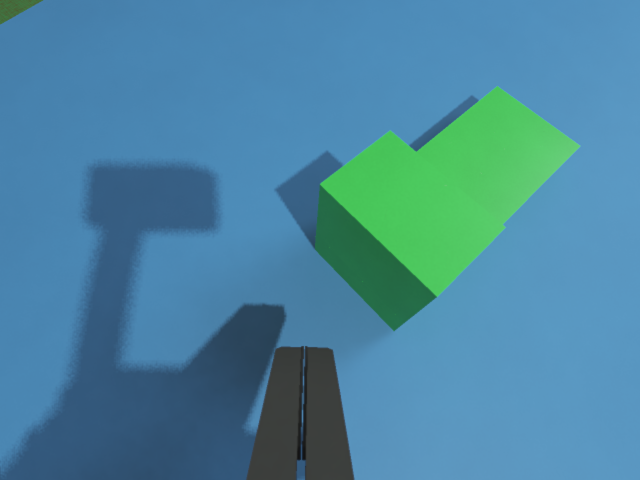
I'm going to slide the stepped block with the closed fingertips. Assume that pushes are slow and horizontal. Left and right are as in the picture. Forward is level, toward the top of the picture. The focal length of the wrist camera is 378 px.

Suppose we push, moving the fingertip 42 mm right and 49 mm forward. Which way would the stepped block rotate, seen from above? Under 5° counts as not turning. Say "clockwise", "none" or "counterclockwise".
none
